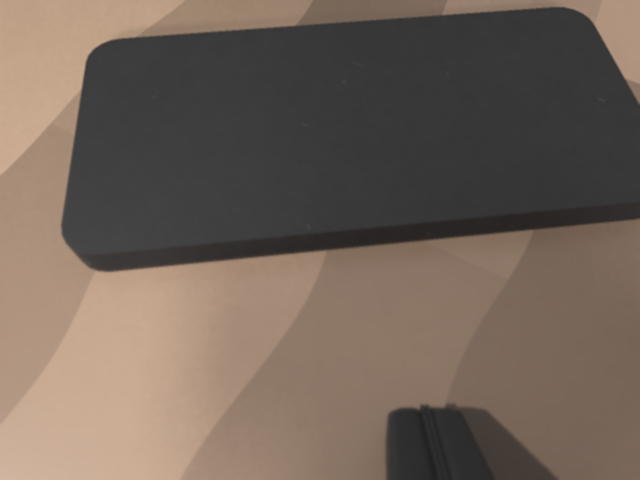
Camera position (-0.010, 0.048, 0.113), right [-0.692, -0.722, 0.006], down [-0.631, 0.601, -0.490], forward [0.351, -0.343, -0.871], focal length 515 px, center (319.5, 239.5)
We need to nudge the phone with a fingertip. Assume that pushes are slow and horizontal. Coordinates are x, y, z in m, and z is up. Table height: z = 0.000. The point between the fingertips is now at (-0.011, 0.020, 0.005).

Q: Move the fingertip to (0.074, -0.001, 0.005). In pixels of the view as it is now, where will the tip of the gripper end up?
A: (231, 132)

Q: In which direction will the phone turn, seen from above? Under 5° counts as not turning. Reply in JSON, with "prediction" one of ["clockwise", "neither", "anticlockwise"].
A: {"prediction": "clockwise"}
